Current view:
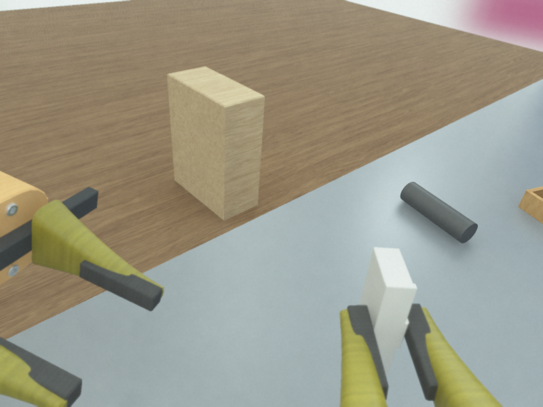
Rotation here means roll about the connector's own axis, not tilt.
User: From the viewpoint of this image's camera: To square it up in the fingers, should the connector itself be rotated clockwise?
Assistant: No
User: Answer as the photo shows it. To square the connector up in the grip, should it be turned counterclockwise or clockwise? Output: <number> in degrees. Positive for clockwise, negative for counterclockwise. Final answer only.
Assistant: -6
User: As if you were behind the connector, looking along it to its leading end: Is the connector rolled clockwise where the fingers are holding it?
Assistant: Yes
